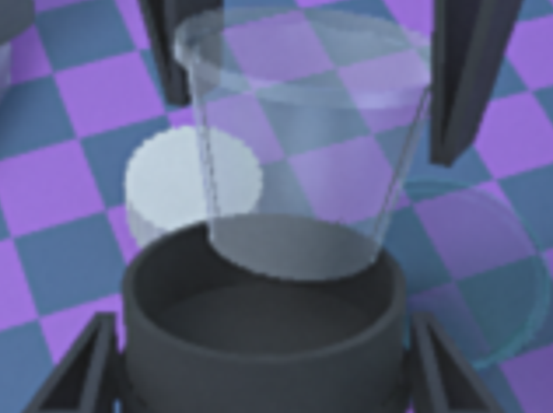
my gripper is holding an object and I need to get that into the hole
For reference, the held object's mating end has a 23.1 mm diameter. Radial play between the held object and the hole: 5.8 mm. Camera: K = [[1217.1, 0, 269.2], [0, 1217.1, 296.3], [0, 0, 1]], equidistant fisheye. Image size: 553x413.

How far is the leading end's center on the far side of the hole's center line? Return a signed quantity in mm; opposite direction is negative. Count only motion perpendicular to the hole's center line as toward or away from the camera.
9
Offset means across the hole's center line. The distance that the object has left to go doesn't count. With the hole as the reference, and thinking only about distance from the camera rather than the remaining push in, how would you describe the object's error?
Further from the camera than the target
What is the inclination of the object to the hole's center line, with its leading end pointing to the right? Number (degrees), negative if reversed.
-4.9
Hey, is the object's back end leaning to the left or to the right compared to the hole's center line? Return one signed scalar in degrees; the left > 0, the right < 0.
-4.9
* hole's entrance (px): (263, 280)
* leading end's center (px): (294, 239)
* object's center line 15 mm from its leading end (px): (305, 137)
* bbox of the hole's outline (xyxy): [131, 218, 395, 354]
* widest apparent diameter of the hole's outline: 264 px
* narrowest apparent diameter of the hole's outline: 137 px
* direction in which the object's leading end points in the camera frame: [-0.09, 0.87, 0.48]
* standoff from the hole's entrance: 1 mm
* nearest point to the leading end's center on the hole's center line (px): (263, 271)
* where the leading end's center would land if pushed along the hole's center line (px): (294, 247)
